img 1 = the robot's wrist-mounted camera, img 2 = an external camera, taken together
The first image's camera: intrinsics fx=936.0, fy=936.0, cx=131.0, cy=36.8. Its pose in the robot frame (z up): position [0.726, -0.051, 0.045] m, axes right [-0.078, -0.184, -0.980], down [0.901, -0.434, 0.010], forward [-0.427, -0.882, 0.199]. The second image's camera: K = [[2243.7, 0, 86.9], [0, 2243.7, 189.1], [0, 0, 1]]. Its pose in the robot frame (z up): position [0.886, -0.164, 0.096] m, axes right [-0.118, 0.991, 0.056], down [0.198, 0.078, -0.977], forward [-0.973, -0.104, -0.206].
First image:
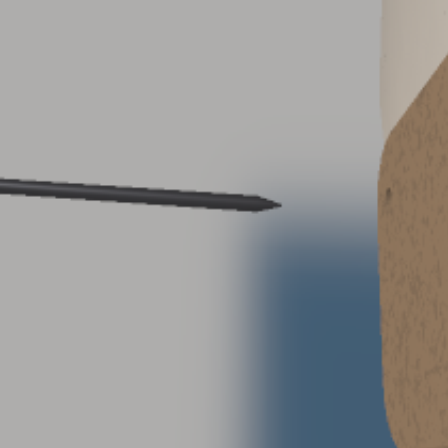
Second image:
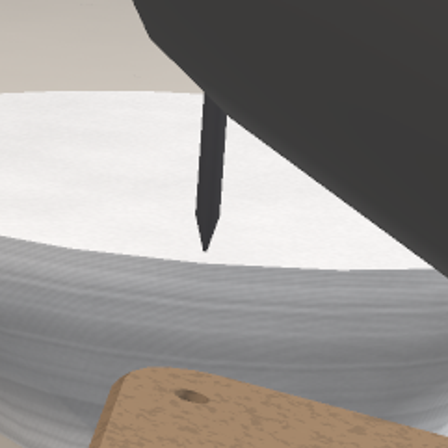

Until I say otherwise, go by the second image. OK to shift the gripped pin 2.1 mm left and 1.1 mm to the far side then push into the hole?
Not yet. That move goes the wrong way. Tilt the gripped pin's tail end 10° right and 3° to the near side, pivoting on its tip. Move the gripped pin 2.1 mm right and 1.1 mm to the far side. Then slide it straight in.
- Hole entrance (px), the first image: (388, 201)
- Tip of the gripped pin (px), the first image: (281, 205)
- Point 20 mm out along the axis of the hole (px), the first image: (235, 189)
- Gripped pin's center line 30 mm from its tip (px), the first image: (65, 190)
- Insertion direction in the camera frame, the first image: [1.00, 0.07, -0.04]
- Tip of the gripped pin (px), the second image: (205, 251)
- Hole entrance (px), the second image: (191, 396)
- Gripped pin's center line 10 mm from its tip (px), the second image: (212, 140)
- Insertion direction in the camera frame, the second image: [-0.23, 0.95, 0.22]
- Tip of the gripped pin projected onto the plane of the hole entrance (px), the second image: (167, 393)
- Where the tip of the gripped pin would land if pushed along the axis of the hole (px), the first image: (384, 213)
